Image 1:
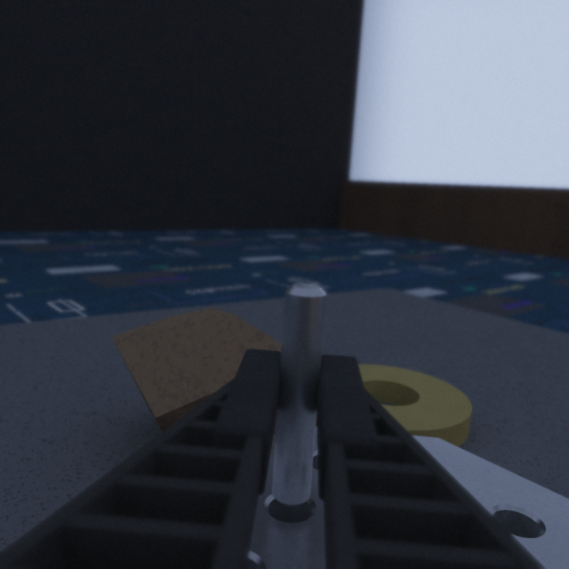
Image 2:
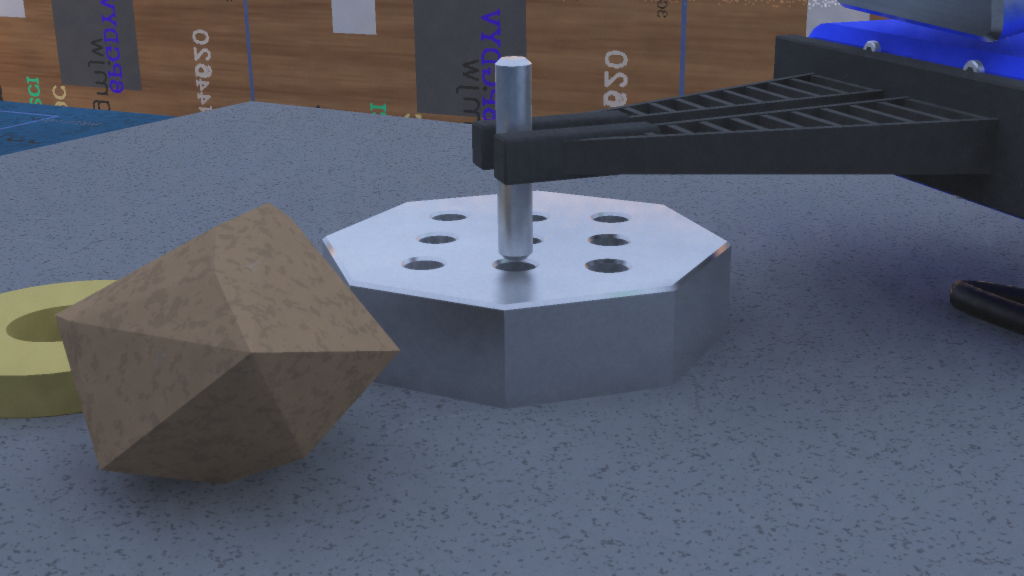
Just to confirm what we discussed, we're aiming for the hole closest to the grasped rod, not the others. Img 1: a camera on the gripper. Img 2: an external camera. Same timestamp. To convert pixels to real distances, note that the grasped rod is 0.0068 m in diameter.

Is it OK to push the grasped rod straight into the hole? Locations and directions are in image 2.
Yes. It's lined up and straight, so push it straight in.
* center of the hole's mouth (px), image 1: (290, 505)
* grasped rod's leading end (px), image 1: (290, 498)
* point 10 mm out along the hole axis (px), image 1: (293, 454)
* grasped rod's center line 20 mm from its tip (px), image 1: (298, 393)
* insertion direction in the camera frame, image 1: [-0.06, 0.98, 0.19]
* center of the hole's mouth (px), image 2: (515, 264)
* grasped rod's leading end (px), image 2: (515, 256)
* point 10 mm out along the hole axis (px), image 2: (514, 215)
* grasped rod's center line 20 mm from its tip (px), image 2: (514, 156)
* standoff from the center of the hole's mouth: 1.5 mm
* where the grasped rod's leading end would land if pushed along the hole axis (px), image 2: (515, 264)
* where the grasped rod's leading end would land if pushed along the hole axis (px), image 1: (290, 505)
